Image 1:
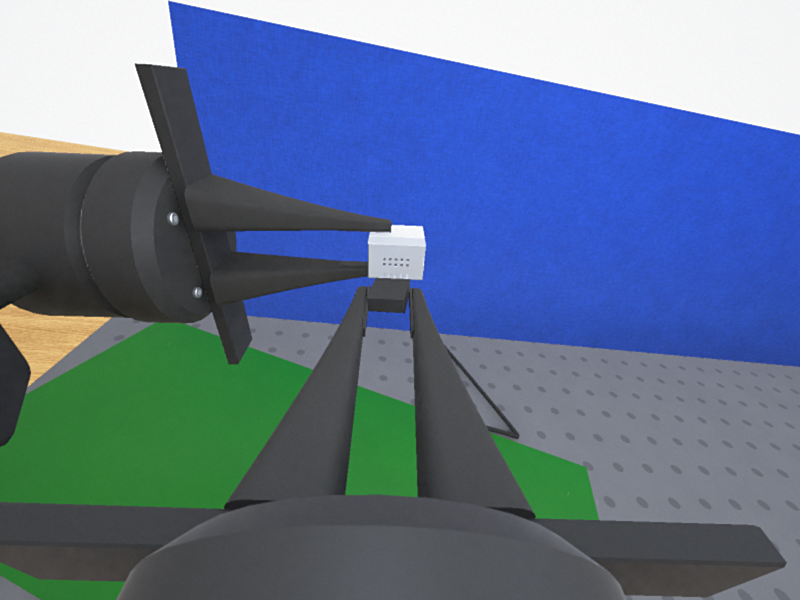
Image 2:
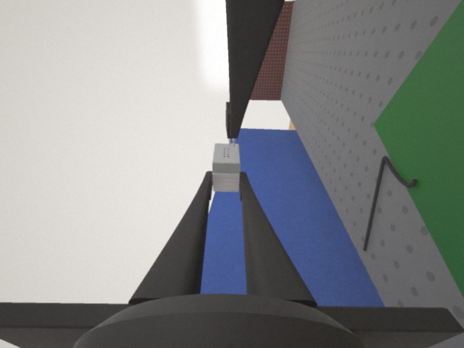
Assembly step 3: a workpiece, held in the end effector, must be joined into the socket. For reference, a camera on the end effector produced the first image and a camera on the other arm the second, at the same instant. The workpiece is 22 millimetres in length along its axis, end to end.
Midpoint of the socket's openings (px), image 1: (396, 262)
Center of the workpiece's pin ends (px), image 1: (395, 276)
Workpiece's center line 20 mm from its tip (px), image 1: (386, 302)
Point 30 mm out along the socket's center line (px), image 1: (395, 299)
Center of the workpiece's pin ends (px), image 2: (231, 141)
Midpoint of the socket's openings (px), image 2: (226, 152)
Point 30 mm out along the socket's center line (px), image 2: (227, 105)
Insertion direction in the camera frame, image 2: [-0.02, 0.80, 0.60]
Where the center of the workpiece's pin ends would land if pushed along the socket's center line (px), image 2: (230, 152)
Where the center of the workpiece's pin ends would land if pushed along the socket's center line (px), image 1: (395, 267)
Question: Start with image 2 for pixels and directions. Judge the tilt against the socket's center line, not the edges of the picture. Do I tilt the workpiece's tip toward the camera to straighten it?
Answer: Yes.
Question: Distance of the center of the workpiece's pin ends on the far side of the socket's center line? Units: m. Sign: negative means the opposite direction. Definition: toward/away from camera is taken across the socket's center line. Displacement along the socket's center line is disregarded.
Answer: 0.0001
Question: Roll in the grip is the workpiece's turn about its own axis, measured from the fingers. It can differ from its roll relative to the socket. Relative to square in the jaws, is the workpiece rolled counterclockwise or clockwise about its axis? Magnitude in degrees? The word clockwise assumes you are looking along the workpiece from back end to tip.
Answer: Counterclockwise, 5 degrees
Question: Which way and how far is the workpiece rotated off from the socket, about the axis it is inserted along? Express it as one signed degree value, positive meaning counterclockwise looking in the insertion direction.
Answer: +5°
